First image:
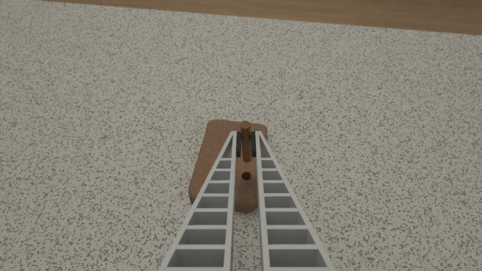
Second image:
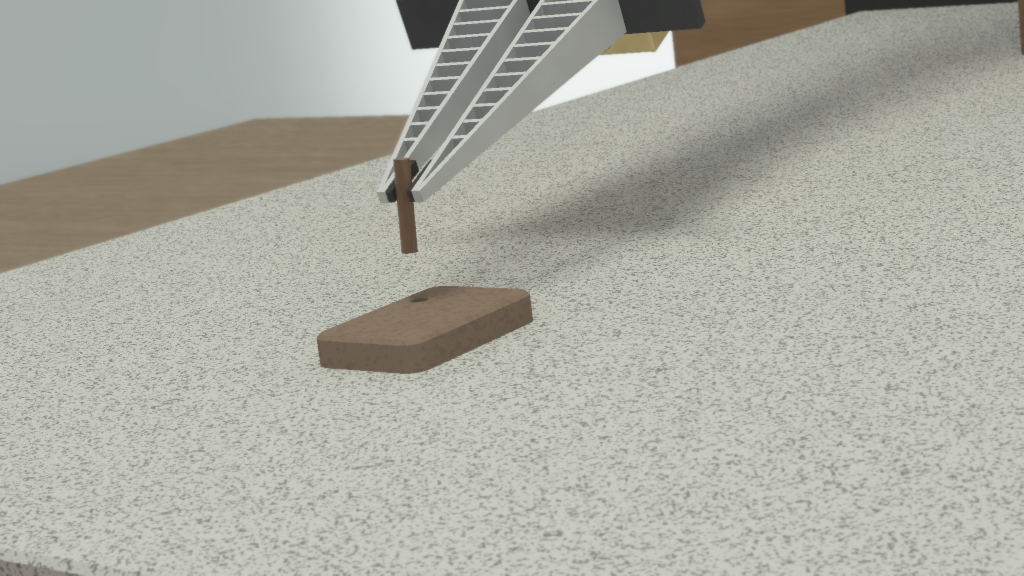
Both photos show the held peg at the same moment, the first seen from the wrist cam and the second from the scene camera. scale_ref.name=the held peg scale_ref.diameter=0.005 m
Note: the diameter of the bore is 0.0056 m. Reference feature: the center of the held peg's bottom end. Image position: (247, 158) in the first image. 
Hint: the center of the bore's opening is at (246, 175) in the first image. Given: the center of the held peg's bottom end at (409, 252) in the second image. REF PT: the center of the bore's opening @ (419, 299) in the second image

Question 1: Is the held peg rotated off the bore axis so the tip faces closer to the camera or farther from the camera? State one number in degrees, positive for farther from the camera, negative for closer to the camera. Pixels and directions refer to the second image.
0
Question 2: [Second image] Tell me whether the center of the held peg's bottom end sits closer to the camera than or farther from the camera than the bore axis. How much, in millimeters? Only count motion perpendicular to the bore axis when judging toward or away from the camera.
closer, 0.3 mm
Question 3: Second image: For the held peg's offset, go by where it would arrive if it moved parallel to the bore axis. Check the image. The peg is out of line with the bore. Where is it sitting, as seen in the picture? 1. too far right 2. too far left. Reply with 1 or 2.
2
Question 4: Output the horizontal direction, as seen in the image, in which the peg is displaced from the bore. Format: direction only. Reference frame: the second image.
left
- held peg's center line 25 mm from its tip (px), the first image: (245, 129)
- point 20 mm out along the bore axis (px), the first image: (246, 154)
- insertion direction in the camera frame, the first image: [0.01, 0.65, 0.76]
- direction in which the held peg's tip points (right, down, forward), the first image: [0.05, 0.63, 0.78]
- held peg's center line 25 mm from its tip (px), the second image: (402, 170)
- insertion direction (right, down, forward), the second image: [0.12, 0.97, 0.22]
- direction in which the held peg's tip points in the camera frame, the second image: [0.07, 0.97, 0.21]
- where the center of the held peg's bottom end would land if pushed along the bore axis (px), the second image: (416, 300)
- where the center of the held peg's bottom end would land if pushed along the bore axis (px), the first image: (247, 174)
